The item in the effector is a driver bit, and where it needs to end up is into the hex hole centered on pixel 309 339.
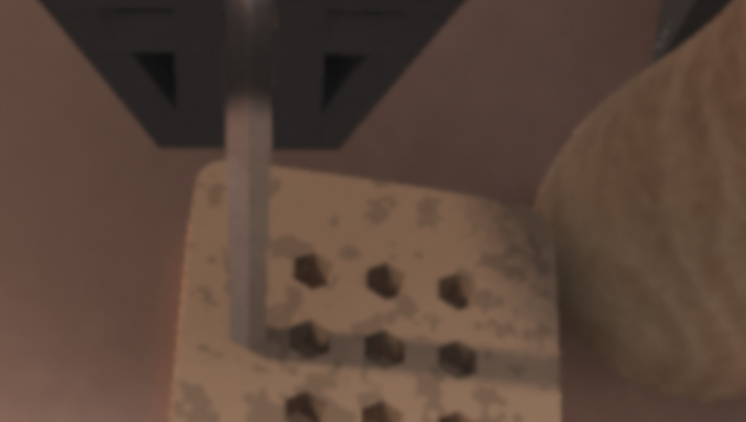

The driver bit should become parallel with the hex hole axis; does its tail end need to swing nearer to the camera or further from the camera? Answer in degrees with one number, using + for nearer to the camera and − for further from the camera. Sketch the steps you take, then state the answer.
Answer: Lower end at (248, 333)
30 mm back along its center line: (249, 163)
If it were straight, that would be at (295, 154)
The difference has a component of 20.3 px nearer to the camera
At about 9.4 px/mm, that's 20.3 / 9.4 = 2.2 mm
Its tail end leans asin(2.2 / 30) = 4° that way, so its lower end points further from the camera
Final answer: -4

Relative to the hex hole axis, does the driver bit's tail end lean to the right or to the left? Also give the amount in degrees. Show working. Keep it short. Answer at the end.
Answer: Lower end at (248, 333)
30 mm back along its center line: (249, 163)
If it were straight, that would be at (295, 154)
The difference has a component of 41.5 px to the left
At about 12.19 px/mm, that's 41.5 / 12.19 = 3.4 mm
Its tail end leans asin(3.4 / 30) = 7° that way, so its lower end points to the right
Final answer: 7° left

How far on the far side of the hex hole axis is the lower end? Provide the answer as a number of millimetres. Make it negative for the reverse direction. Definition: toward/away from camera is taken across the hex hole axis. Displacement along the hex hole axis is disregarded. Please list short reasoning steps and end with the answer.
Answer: Lower end at (248, 333), hex hole at (309, 339)
Gap along the axis ≈ 1.8 mm
Pushed straight in, it lands at (245, 342)
Its miss has a component of 21.0 px nearer to the camera
Scale that way ≈ 8.33 px/mm
Offset = 21.0 / 8.33 = 2.5 mm
Final answer: -2.5

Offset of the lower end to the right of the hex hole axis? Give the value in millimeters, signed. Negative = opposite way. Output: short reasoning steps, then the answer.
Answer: Lower end at (248, 333), hex hole at (309, 339)
Gap along the axis ≈ 1.8 mm
Pushed straight in, it lands at (245, 342)
Its miss has a component of 60.5 px to the left
Scale that way ≈ 9.84 px/mm
Offset = 60.5 / 9.84 = 6.1 mm
Final answer: -6.1
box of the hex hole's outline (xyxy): [288, 320, 330, 359]
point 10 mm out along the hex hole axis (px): (327, 288)
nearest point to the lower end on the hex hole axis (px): (312, 330)
